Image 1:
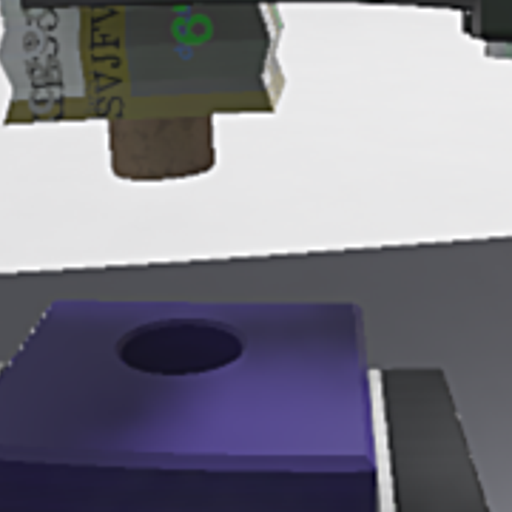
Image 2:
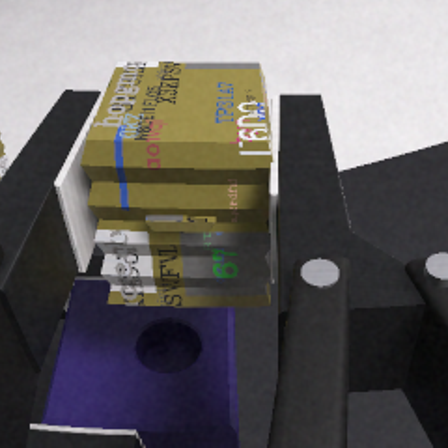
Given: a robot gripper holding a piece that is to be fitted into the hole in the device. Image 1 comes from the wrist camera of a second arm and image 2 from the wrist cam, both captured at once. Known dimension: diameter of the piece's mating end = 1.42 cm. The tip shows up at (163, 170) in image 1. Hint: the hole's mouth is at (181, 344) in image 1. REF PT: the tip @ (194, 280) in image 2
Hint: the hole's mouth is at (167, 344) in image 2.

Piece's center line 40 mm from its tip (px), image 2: (184, 129)
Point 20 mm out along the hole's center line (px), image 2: (156, 293)

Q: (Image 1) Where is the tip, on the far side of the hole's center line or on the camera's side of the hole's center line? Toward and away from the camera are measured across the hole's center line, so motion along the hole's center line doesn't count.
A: Far side

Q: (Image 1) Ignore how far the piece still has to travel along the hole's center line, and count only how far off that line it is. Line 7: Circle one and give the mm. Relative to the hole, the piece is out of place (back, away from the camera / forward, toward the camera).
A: Back, away from the camera, 8.7 mm

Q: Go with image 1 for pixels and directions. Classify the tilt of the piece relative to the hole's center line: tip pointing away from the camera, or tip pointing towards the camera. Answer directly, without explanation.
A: Towards

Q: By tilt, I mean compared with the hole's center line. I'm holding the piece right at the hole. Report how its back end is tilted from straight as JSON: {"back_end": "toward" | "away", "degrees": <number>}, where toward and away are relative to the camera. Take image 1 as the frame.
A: {"back_end": "away", "degrees": 2}
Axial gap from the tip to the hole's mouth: 21.4 mm
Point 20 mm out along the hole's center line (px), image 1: (172, 198)
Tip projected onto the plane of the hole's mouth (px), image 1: (172, 318)
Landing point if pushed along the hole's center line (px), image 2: (202, 336)
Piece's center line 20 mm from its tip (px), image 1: (153, 19)

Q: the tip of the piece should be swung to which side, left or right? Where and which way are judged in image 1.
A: left

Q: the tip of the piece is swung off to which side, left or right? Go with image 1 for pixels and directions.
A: right
